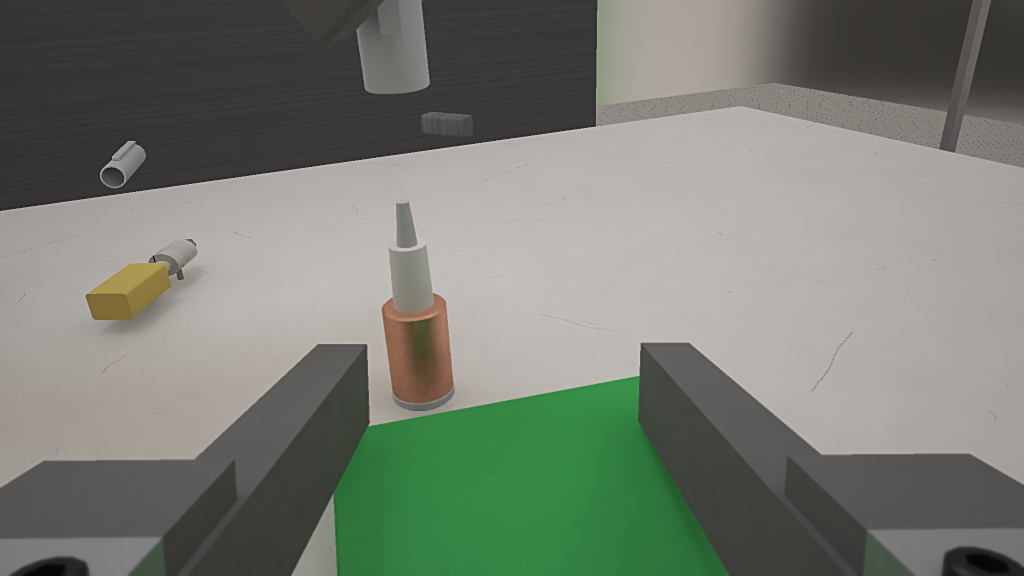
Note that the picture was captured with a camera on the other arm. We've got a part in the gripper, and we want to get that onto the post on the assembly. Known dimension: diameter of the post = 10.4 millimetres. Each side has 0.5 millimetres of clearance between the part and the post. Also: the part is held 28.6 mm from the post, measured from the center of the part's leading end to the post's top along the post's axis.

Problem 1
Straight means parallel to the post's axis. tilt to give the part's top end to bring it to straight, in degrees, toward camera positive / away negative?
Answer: -3°

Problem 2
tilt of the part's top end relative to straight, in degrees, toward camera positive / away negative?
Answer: +3°

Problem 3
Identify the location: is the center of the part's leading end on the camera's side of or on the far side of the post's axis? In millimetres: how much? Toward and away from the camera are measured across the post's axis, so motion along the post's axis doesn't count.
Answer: Camera's side, 13.7 mm

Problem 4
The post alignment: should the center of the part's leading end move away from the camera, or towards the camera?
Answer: Away

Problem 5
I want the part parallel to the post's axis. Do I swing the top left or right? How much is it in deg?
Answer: Right, 1°
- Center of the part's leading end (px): (397, 87)
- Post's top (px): (402, 201)
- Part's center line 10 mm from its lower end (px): (391, 35)
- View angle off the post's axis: 73°
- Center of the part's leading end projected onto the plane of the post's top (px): (411, 219)
